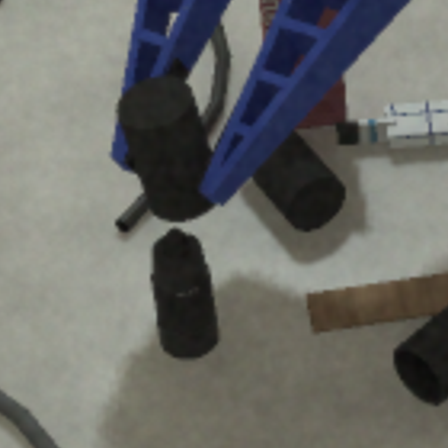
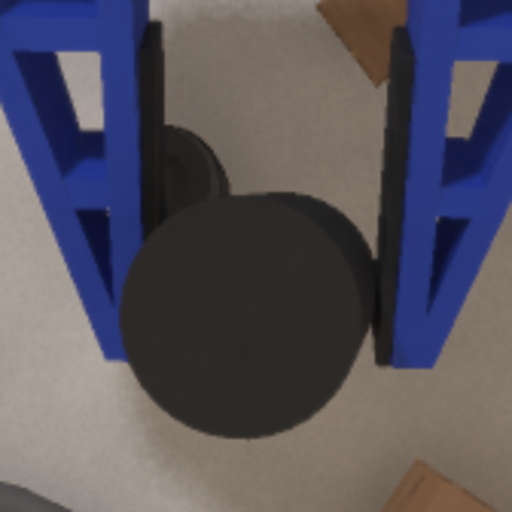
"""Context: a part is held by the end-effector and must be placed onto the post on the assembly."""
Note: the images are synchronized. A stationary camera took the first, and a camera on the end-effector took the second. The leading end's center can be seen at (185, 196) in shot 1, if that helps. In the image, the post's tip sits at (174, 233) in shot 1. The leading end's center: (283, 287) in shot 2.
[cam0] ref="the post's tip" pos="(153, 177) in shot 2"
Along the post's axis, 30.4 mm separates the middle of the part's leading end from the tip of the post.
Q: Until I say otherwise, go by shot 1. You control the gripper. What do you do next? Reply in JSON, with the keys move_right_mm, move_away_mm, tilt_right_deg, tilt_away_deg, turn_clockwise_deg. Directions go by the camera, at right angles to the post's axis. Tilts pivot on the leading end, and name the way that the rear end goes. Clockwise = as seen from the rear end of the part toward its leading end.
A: {"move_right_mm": -4.2, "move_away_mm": 19.8, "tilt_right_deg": 8, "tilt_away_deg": -1, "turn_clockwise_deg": 0}
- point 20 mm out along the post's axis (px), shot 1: (166, 176)
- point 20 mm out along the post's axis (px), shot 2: (137, 162)
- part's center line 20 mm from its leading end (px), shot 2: (257, 306)
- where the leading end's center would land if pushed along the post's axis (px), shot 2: (281, 286)
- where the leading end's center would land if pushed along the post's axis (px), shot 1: (198, 284)
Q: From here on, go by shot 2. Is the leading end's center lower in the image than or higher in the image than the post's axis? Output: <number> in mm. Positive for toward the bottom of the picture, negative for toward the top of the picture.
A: 13.1
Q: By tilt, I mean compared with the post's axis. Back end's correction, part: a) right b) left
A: a
